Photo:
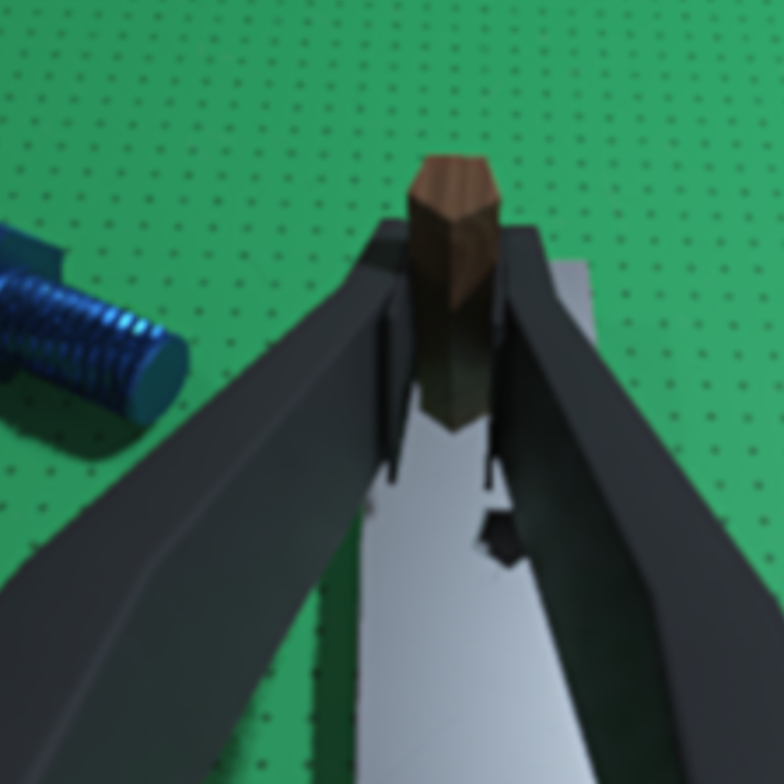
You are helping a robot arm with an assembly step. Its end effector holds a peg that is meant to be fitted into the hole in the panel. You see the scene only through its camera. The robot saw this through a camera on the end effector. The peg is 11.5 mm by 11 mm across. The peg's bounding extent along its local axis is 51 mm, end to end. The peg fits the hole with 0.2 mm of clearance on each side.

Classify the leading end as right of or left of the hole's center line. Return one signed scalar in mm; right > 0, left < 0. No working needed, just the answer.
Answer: -11.6
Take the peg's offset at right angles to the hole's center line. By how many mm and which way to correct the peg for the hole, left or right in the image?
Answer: 11.6 mm right
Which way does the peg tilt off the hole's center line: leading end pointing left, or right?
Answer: right
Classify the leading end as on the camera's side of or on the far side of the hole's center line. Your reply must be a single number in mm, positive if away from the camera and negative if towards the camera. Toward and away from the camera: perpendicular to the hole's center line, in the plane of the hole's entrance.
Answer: 9.4
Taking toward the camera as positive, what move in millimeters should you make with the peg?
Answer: 9.4 mm
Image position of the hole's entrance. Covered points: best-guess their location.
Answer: [507, 535]
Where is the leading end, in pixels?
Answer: [455, 403]
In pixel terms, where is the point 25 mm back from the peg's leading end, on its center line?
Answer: [454, 312]
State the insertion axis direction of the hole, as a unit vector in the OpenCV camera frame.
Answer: [-0.04, 0.50, 0.87]
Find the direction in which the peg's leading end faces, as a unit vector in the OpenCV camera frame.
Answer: [-0.02, 0.52, 0.85]
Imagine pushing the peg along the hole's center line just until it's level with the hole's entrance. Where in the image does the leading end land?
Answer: [450, 482]
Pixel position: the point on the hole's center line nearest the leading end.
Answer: [520, 463]
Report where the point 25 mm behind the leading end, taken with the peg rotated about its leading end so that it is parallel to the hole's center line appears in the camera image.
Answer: [459, 315]
